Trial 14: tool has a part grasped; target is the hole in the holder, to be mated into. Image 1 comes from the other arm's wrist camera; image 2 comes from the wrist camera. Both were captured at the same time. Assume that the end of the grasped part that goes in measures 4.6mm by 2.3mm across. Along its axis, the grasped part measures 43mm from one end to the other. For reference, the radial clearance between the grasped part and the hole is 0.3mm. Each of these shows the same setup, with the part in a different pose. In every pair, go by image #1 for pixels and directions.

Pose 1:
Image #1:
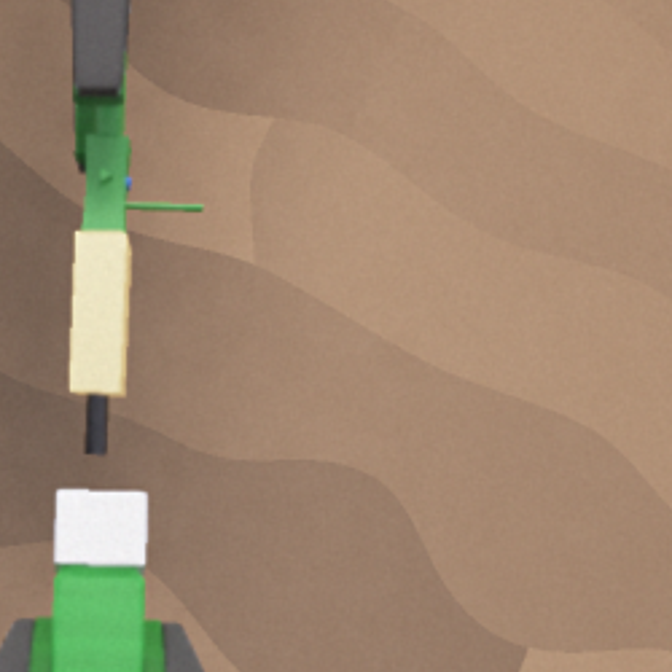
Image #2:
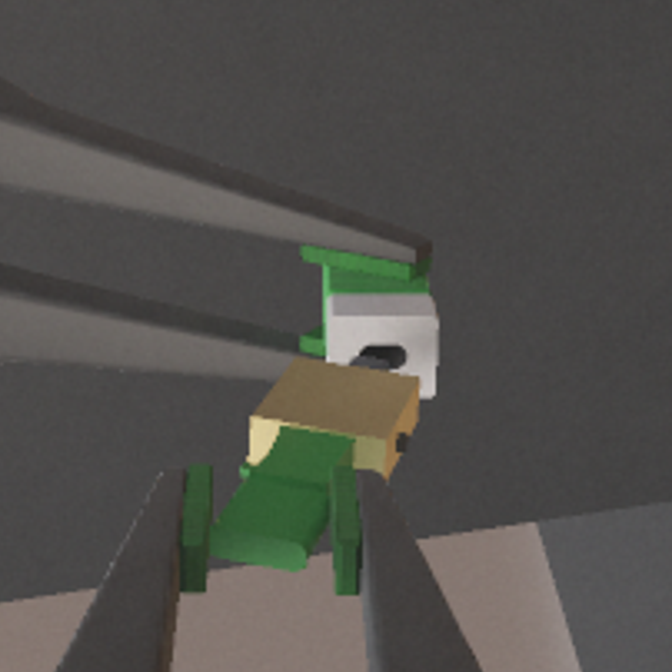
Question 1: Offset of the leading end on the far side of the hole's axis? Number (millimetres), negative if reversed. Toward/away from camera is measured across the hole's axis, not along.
-2
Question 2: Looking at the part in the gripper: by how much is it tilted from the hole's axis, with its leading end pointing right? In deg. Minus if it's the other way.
-1
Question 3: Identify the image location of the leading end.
(95, 454)
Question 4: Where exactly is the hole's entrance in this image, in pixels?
(101, 504)
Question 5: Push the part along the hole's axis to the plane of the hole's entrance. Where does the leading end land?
(94, 500)

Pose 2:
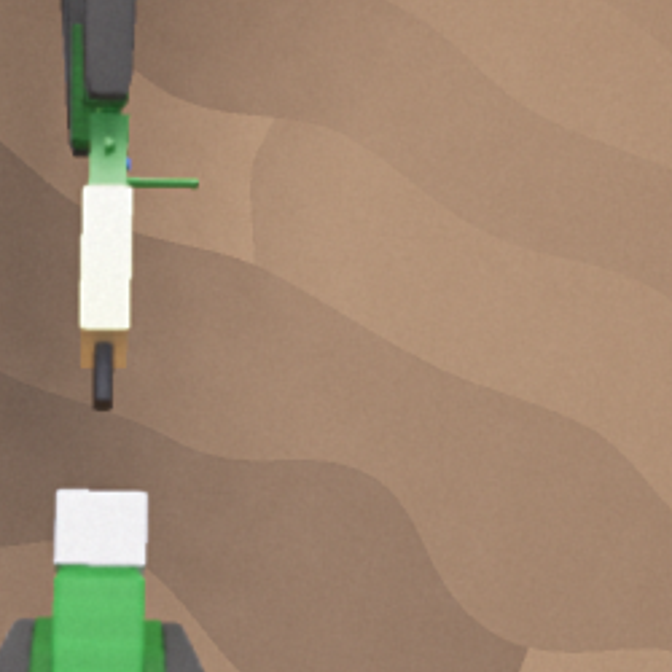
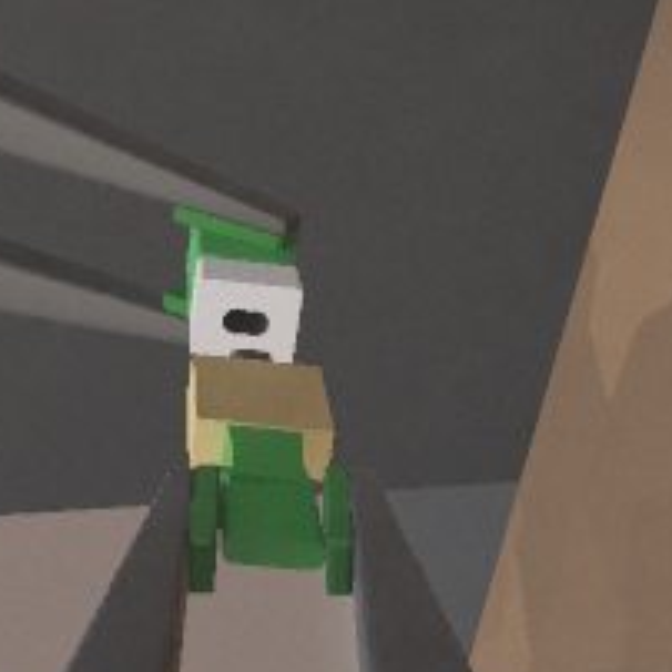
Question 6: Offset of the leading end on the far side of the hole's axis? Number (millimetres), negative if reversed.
0
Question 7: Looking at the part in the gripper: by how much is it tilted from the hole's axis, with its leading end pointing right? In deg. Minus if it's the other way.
0
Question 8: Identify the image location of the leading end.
(102, 405)
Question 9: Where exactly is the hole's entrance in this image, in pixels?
(101, 504)
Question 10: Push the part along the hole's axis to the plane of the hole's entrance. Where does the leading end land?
(99, 504)

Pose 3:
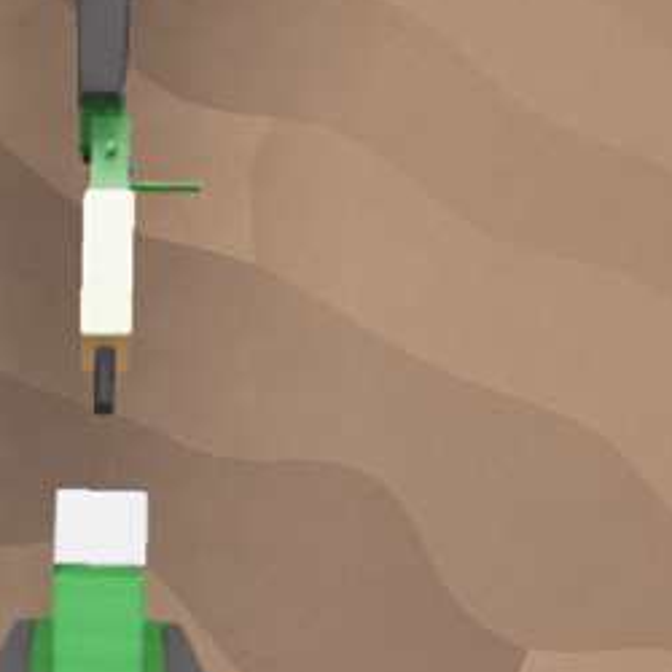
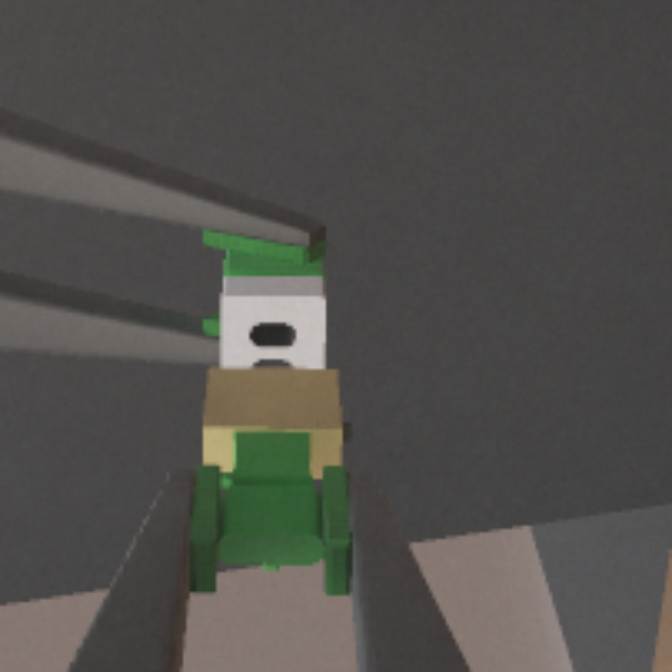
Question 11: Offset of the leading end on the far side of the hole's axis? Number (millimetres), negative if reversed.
0
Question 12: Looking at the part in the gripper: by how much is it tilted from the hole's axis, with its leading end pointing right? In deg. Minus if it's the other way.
0
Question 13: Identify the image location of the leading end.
(103, 409)
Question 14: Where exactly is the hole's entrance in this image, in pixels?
(101, 504)
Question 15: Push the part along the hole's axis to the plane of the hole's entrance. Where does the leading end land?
(101, 504)
